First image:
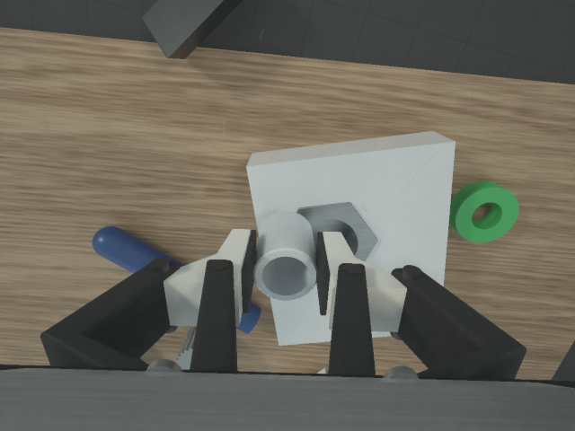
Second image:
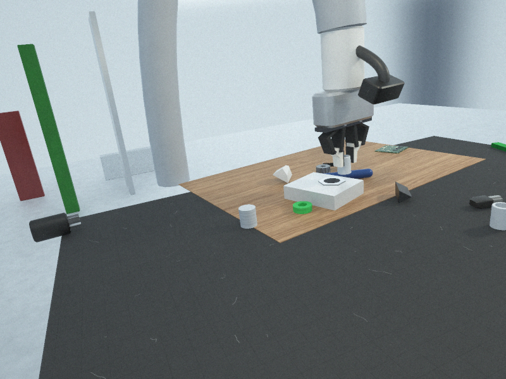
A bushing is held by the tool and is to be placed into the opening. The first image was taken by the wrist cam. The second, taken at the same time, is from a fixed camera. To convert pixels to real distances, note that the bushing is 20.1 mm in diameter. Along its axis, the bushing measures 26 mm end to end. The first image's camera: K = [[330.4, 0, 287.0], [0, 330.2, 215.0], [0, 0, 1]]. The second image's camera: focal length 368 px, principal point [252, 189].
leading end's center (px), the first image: [286, 234]
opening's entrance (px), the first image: [328, 245]
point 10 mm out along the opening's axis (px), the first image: [330, 258]
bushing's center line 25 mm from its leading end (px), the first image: [285, 274]
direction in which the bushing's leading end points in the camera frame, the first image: [0.00, -0.44, 0.90]
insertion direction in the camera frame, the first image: [0.01, -0.41, 0.91]
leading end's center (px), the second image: [344, 172]
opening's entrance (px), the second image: [331, 180]
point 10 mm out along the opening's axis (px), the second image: [331, 174]
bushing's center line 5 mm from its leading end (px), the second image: [344, 169]
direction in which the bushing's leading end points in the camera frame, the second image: [0.13, 0.94, 0.30]
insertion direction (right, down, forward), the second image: [0.10, 0.94, 0.32]
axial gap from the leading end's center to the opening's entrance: 10 mm
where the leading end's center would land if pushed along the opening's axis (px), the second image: [344, 178]
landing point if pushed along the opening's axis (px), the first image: [286, 223]
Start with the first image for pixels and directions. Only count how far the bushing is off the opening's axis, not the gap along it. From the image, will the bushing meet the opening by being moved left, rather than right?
No
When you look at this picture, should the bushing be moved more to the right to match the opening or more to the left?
right
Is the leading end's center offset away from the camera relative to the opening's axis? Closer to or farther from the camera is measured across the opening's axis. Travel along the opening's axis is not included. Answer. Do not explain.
no
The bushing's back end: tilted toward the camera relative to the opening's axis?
no
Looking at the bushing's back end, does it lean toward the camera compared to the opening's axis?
no
